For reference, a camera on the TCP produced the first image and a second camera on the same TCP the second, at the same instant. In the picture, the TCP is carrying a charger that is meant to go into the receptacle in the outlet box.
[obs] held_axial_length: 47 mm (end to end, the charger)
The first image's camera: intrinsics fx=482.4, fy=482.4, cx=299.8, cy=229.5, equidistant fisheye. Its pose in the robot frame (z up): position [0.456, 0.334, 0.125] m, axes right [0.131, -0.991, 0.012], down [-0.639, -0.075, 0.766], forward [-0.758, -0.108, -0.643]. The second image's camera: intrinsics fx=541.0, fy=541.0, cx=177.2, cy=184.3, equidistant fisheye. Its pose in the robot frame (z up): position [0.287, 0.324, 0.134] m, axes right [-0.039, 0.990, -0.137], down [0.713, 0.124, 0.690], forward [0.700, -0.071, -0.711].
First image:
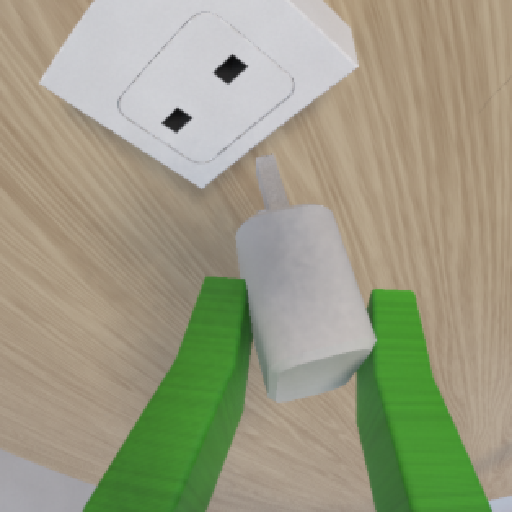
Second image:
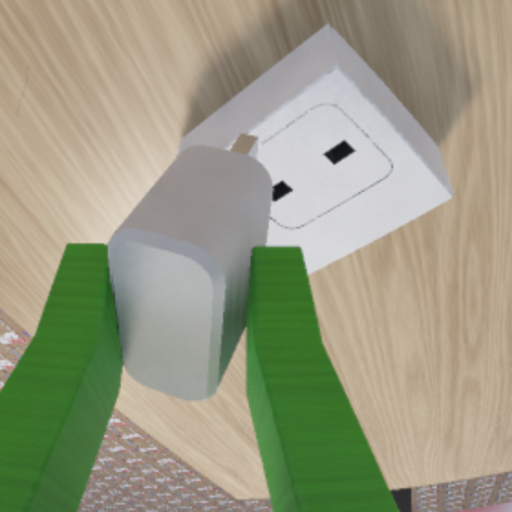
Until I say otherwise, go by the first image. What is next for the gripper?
Tilt the charger's tail end 16° to the left and 8° nearer to the camera, pivoting on its leading end. Twist it 44° clockwise, as seen from its tail end. Move the charger 18.6 mm to the left and 10.3 mm nearer to the camera. Then slide it straight in.
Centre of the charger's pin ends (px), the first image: (264, 190)
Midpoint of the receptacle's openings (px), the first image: (202, 96)
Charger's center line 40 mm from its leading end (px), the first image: (308, 348)
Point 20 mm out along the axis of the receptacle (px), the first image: (189, 145)
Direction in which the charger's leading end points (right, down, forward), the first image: [-0.26, -0.85, 0.47]
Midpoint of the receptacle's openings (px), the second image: (307, 172)
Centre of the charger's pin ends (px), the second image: (246, 187)
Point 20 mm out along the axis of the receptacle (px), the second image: (310, 226)
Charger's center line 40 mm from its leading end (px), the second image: (178, 305)
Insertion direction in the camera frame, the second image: [0.14, -0.69, 0.71]
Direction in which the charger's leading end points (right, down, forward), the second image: [0.39, -0.51, 0.76]
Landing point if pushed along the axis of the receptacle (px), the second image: (249, 131)
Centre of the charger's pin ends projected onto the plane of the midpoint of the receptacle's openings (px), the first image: (267, 136)
